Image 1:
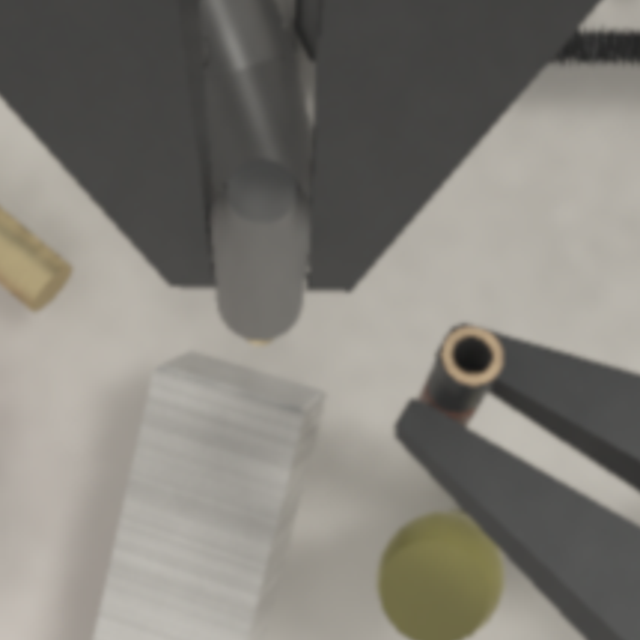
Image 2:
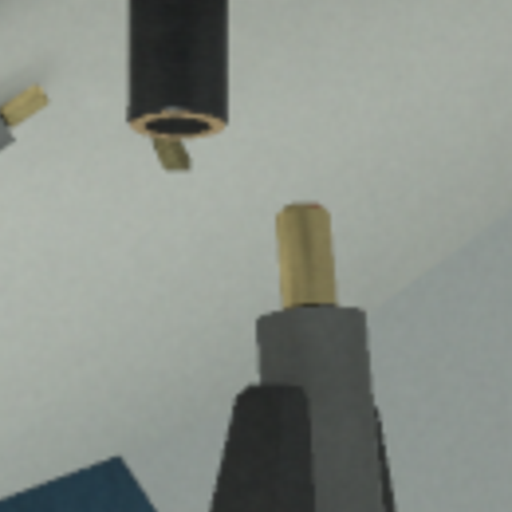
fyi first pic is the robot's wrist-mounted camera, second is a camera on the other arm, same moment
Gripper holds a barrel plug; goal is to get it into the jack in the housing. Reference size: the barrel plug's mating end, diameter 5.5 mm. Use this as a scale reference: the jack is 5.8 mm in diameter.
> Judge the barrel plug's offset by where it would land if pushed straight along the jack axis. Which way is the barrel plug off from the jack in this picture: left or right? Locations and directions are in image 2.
right

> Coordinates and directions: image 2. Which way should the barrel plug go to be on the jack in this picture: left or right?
left

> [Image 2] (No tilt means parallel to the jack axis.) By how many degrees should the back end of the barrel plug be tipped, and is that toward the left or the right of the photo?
4°, toward the left.

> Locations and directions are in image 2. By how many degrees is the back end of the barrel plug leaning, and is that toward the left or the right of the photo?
4°, toward the right.

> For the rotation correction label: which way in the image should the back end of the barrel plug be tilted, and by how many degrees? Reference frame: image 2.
Left, 4°

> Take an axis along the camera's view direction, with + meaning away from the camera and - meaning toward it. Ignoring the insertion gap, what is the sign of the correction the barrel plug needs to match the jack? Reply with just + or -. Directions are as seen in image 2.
-

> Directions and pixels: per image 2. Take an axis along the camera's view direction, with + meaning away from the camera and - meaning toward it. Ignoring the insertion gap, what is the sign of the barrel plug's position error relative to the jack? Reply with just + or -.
+

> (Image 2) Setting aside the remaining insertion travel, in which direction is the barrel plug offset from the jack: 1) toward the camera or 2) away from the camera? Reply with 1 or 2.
2
